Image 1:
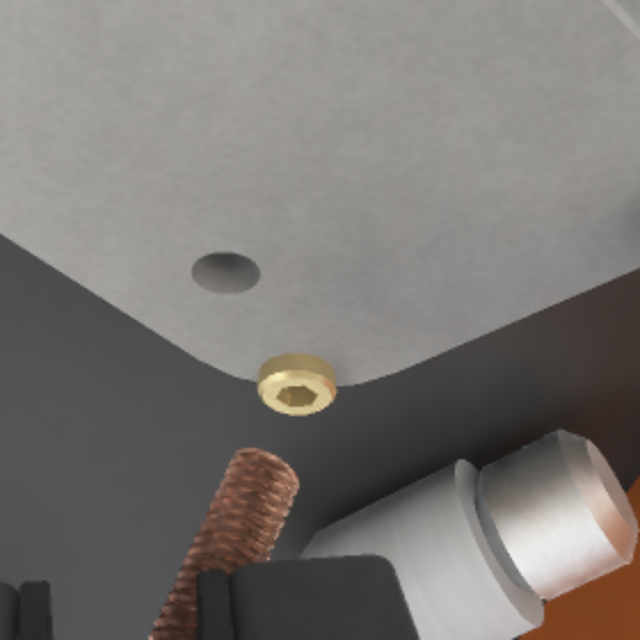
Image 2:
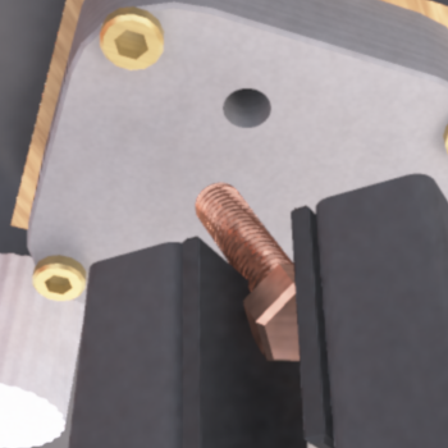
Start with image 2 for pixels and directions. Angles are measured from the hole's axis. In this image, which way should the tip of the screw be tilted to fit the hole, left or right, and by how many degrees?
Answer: Right, 19.8 degrees
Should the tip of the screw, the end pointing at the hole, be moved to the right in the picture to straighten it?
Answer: Yes
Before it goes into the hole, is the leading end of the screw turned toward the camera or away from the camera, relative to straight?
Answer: away
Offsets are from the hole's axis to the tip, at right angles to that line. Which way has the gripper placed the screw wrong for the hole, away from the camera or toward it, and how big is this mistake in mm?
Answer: Away from the camera, 1.0 mm.
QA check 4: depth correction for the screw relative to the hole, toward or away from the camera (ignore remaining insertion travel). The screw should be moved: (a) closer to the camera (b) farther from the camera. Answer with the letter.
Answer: a
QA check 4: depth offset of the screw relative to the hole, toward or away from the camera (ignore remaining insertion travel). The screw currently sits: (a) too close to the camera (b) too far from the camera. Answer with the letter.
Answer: b
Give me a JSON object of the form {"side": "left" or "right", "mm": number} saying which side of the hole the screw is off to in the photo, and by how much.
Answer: {"side": "left", "mm": 3.3}
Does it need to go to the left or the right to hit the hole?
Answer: right
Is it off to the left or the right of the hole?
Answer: left
